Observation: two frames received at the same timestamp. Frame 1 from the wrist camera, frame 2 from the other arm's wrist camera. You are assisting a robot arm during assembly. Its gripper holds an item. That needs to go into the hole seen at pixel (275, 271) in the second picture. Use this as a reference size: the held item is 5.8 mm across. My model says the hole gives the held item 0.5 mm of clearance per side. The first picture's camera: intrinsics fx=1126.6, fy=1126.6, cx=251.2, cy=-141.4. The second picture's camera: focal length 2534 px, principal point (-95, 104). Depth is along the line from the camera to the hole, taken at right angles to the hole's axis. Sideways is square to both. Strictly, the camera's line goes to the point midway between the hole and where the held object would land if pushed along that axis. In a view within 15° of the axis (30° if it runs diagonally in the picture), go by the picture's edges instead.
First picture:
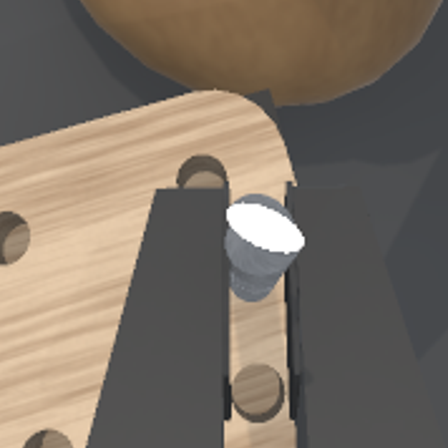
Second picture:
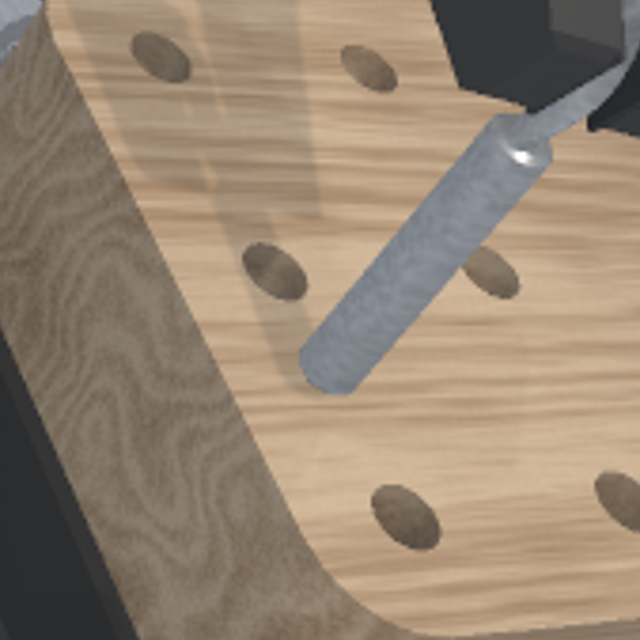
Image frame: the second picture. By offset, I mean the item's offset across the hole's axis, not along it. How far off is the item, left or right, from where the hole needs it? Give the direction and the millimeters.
8.9 mm right
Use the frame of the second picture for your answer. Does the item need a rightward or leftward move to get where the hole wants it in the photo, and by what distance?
Leftward, 8.9 mm
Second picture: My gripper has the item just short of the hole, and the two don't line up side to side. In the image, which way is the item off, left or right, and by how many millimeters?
Right, 8.9 mm
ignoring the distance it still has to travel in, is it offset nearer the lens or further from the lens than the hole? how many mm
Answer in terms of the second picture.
nearer the lens, 10.0 mm
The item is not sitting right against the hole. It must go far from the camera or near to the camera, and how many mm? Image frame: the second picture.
Far from the camera, by 10.0 mm.
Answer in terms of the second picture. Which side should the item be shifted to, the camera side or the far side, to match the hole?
The far side, 10.0 mm.
